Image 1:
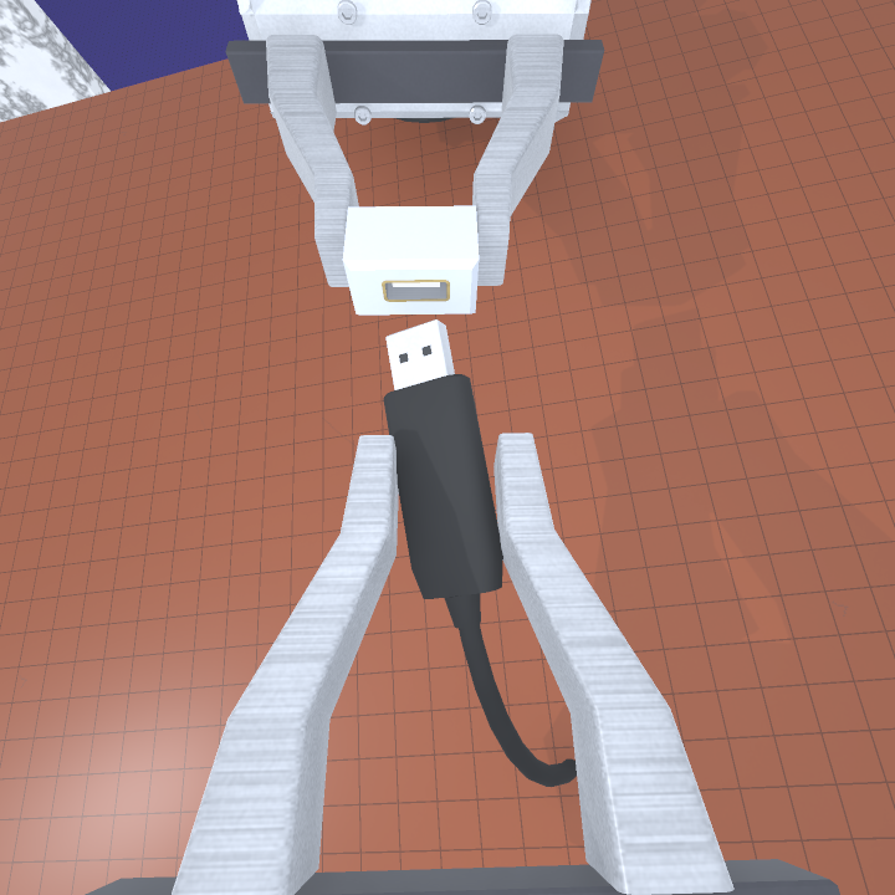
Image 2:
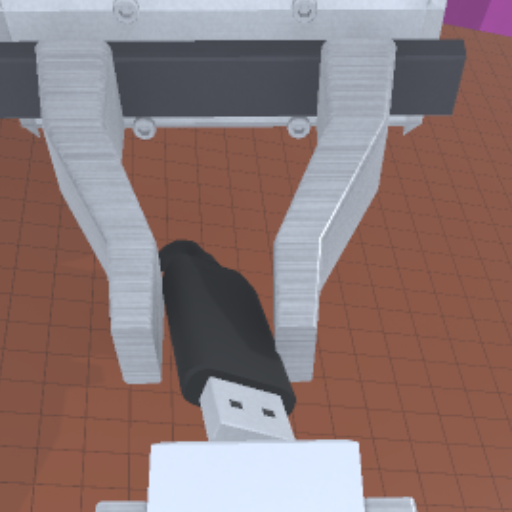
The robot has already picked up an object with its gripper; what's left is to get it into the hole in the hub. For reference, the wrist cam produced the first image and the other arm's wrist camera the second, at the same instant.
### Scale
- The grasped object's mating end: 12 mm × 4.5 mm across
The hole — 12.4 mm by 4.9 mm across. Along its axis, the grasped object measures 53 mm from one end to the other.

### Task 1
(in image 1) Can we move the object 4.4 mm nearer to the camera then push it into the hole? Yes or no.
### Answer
No. Tilt the object's rear end 10° to the left and 18° nearer to the camera, pivoting on its tip. Turn it 25° clockwise, as seen from its rear end. Then make that move, and push it straight in.

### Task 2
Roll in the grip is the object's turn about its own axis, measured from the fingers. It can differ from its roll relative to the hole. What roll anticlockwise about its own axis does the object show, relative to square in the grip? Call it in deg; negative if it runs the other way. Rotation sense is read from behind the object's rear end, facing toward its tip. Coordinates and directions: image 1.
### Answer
24
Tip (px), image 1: (415, 330)
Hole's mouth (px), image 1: (416, 291)
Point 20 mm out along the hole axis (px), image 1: (415, 373)
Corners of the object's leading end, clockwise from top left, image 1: (384, 336), (437, 318), (446, 324), (395, 341)
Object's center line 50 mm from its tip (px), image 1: (459, 575)
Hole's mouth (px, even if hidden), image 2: (250, 465)
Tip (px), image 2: (253, 443)
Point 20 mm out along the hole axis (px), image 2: (249, 350)
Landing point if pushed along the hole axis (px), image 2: (253, 482)
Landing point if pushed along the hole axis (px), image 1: (415, 305)

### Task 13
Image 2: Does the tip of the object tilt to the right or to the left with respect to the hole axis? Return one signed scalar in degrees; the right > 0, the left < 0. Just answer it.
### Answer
9

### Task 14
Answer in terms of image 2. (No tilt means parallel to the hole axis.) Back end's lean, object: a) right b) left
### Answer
b
